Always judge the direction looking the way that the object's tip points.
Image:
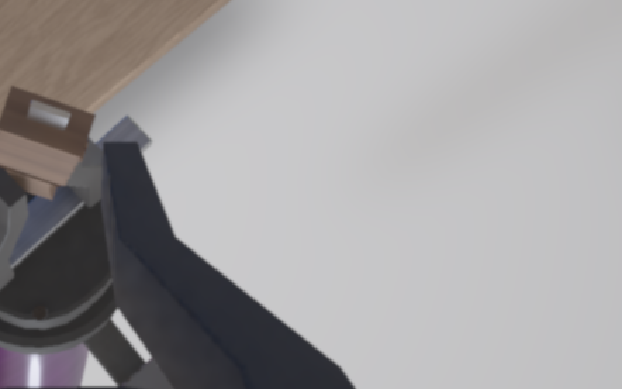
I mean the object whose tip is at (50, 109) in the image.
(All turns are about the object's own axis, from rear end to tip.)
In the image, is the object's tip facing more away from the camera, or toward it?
toward
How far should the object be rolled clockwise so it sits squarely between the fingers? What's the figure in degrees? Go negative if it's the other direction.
-29
